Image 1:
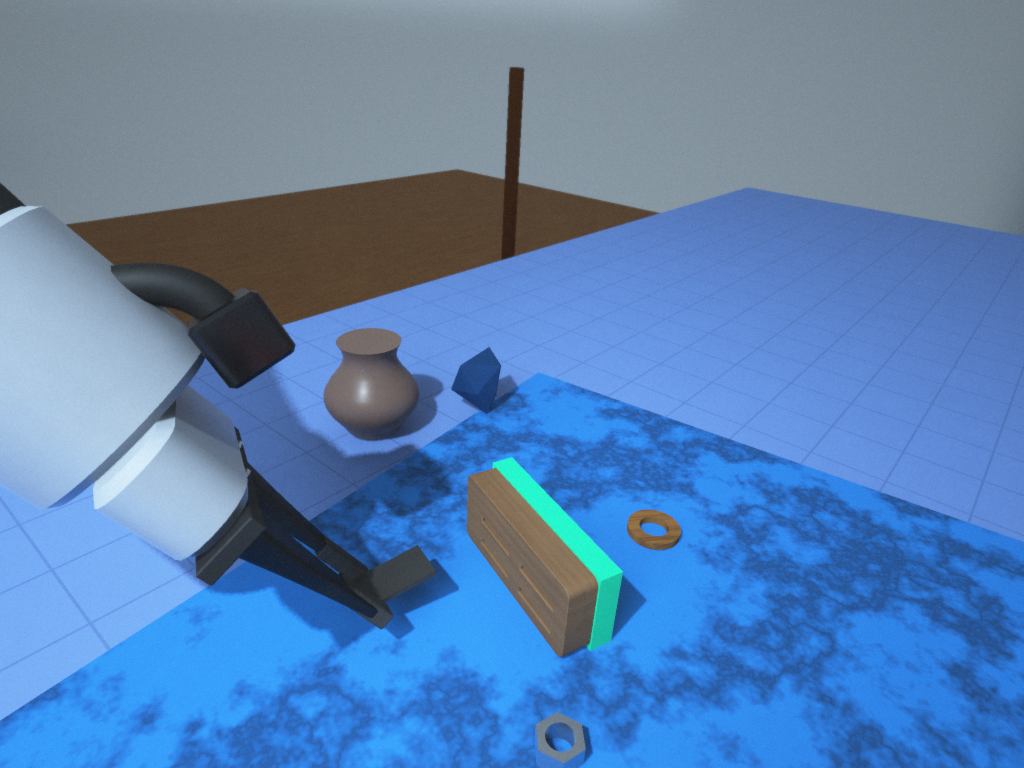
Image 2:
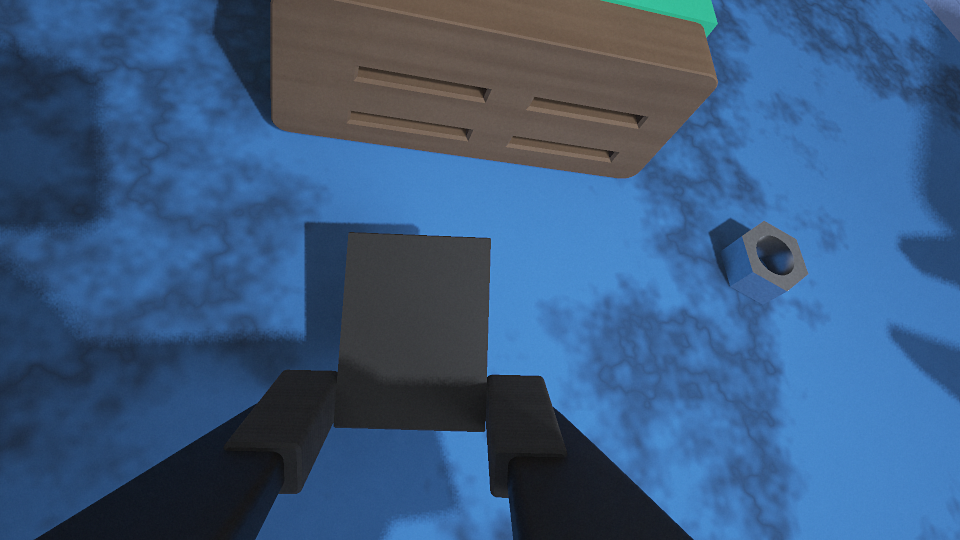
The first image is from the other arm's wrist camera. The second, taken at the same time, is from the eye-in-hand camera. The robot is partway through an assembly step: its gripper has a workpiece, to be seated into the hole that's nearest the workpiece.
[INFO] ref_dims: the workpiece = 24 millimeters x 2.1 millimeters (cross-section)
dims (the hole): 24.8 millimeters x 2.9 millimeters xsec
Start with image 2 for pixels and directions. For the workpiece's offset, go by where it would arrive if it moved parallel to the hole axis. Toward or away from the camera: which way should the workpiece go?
Toward the camera
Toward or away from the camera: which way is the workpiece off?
Away from the camera
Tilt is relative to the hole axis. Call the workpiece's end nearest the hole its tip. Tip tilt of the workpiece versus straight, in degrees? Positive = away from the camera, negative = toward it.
-13.7°
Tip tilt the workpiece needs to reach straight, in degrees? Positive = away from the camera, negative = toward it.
+13.7°
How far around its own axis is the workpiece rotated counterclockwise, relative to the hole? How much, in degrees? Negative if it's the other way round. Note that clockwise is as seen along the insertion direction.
14.6
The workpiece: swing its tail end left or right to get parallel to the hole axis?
Right
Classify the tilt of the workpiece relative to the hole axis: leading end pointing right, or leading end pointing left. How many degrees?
Right, 3.2°
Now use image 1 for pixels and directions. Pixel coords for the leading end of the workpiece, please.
x=427, y=558
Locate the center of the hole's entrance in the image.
x=494, y=534
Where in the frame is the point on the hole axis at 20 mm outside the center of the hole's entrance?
x=454, y=548
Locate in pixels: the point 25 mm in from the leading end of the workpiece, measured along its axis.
x=372, y=588
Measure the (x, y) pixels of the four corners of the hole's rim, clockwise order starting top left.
x=481, y=516, x=508, y=549, x=508, y=554, x=481, y=521
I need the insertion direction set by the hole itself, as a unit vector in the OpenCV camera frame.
[0.87, -0.20, 0.46]
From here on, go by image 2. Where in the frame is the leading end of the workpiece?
x=420, y=236
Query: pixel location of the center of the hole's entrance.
x=423, y=85
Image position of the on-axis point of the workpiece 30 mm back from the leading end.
x=410, y=416
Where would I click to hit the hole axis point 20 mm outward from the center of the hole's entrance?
x=424, y=172
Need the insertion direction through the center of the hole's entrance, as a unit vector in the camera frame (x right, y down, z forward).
[-0.05, -0.91, 0.42]
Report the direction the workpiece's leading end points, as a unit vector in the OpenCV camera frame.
[0.03, -0.98, 0.20]
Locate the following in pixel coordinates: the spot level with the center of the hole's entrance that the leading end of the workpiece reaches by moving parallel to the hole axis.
x=419, y=87
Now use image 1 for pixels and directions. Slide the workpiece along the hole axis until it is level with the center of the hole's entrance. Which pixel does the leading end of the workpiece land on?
x=494, y=535
